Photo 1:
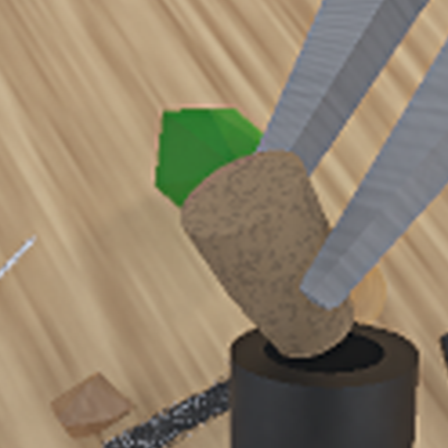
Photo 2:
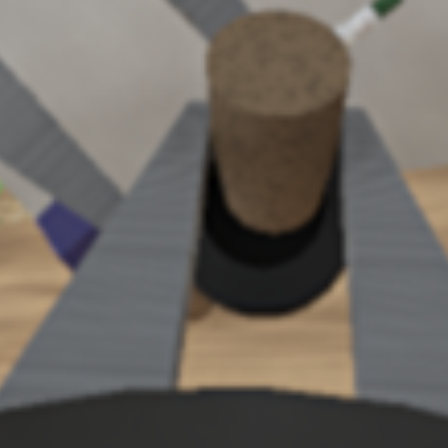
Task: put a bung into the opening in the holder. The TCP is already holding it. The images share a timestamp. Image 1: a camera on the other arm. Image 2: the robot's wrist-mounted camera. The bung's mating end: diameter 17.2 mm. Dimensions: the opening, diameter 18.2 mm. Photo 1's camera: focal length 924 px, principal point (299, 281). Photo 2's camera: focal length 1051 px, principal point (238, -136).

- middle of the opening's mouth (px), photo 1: (324, 350)
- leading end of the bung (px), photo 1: (314, 325)
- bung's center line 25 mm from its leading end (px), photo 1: (243, 195)
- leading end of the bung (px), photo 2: (272, 191)
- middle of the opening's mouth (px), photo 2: (262, 200)
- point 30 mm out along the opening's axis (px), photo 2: (260, 175)
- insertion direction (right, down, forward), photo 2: [0.03, 0.39, 0.92]
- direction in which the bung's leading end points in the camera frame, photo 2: [-0.01, 0.82, 0.57]
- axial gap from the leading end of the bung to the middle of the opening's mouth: 4 mm
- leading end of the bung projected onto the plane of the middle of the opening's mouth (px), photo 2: (272, 194)
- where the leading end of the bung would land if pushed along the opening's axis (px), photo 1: (313, 348)
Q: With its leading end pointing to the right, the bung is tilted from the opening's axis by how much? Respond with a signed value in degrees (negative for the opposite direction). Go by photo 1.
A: 23.4
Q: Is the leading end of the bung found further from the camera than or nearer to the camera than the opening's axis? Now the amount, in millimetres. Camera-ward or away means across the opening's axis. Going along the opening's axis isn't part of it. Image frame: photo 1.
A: 0 mm
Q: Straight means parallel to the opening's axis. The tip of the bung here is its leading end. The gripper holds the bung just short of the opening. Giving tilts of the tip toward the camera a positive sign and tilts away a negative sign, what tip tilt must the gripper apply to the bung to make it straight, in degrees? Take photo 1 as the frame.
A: +22.5°
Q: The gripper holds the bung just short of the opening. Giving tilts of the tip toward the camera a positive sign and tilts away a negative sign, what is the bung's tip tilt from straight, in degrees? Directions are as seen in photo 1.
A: -22.5°
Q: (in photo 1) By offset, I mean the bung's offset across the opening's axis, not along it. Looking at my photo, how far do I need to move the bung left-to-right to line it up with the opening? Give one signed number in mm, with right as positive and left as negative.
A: +2 mm
